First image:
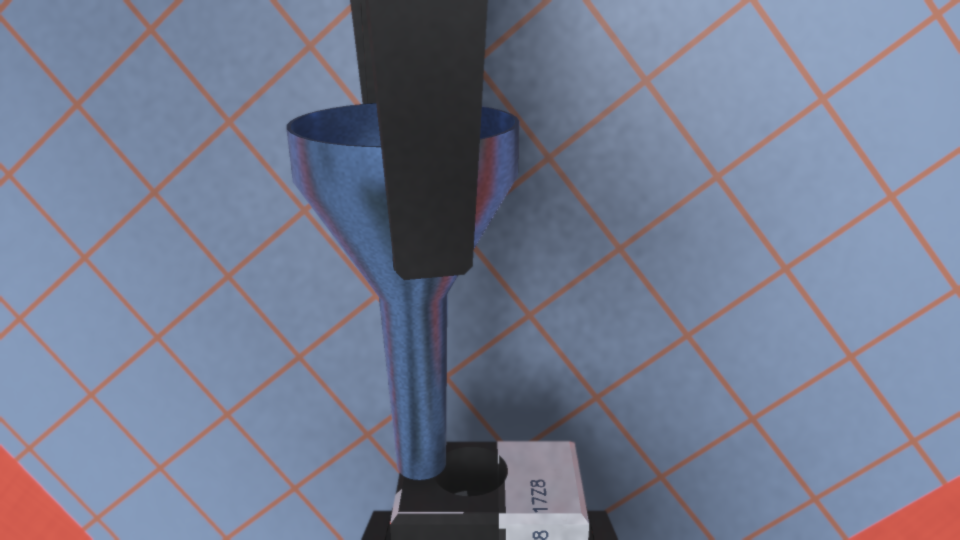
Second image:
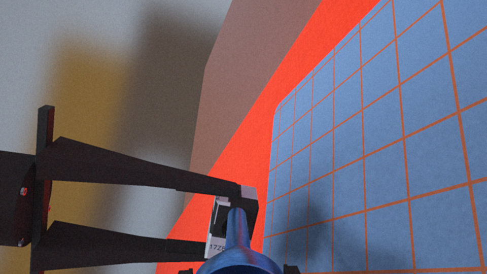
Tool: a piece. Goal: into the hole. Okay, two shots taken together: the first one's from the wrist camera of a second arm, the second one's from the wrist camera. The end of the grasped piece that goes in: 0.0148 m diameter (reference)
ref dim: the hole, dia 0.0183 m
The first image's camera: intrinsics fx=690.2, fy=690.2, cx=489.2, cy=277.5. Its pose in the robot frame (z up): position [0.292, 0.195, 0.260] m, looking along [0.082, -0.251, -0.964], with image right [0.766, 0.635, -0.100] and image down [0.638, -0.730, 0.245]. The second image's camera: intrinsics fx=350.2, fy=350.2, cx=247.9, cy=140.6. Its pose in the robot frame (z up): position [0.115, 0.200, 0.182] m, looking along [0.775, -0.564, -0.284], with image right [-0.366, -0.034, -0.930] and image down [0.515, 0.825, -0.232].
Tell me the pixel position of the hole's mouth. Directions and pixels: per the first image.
(470, 470)

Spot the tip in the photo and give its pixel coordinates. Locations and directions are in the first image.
(421, 463)

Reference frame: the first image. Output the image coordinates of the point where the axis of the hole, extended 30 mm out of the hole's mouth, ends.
(469, 364)

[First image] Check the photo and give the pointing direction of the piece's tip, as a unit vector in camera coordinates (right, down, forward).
[0.00, 0.91, 0.40]

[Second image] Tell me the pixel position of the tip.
(236, 215)

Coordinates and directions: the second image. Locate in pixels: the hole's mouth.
(235, 229)

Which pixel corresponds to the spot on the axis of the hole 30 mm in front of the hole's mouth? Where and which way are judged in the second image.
(235, 255)

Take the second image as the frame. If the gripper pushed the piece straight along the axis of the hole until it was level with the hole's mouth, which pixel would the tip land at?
(236, 213)

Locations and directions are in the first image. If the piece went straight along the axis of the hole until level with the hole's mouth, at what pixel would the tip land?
(422, 473)

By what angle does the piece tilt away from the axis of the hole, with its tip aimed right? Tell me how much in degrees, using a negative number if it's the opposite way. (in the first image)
0

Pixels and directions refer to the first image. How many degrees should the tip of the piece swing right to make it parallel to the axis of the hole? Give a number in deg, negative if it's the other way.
0

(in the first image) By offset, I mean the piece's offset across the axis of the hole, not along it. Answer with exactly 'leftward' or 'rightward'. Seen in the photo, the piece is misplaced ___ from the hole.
leftward

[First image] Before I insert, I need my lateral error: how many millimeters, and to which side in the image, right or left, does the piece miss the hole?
11.8 mm, left

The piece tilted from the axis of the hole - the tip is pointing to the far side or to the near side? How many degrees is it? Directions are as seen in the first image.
0°

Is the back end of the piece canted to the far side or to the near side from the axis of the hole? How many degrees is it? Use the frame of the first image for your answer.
0°

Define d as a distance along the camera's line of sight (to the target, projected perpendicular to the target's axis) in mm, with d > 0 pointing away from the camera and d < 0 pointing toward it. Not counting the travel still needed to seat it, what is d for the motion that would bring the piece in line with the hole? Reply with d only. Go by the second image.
11.8

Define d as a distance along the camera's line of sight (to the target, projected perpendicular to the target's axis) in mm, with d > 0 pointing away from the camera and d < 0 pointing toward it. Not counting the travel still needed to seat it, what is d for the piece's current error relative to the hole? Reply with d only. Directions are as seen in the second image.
-11.8
